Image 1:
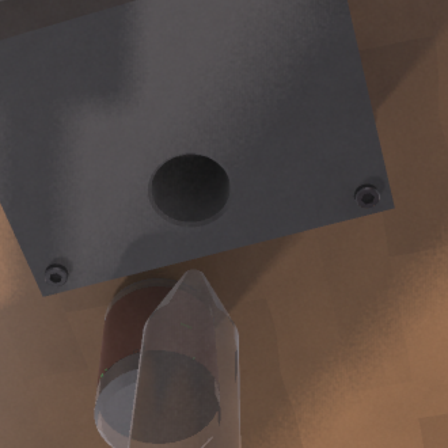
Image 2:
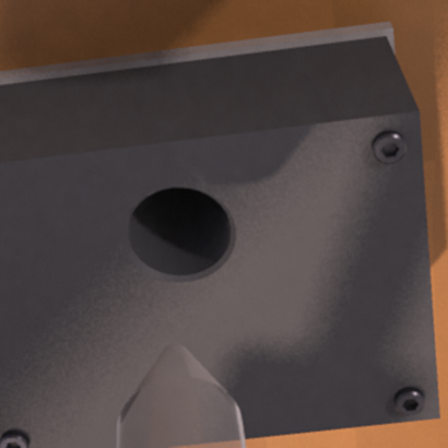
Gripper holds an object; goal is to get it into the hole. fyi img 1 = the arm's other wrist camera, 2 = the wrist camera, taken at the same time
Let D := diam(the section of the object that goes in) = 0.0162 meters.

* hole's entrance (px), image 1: (190, 190)
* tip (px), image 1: (194, 277)
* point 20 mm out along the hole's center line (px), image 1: (193, 245)
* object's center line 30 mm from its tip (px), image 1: (186, 416)
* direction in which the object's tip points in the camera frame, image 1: [0.07, -0.41, 0.91]
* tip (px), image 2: (174, 356)
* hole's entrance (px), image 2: (179, 235)
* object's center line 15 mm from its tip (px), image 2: (179, 431)
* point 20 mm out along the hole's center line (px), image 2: (175, 308)
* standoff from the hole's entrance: 30.3 mm
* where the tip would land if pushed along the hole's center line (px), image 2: (180, 236)
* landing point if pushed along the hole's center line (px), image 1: (189, 189)
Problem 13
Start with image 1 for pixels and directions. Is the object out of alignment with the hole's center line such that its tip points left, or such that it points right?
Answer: right
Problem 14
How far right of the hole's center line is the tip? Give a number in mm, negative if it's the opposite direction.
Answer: -0.2
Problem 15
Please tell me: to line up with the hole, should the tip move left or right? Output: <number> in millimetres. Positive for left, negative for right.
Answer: -0.2
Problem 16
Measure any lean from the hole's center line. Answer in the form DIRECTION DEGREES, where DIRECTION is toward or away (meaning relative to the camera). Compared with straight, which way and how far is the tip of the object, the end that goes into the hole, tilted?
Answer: toward 2.7
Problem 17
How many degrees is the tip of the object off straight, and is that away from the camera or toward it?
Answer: 2.7°, toward the camera
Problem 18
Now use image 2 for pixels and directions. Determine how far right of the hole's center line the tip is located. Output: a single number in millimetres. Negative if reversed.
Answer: 0.2
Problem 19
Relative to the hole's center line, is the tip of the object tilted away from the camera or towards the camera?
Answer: away
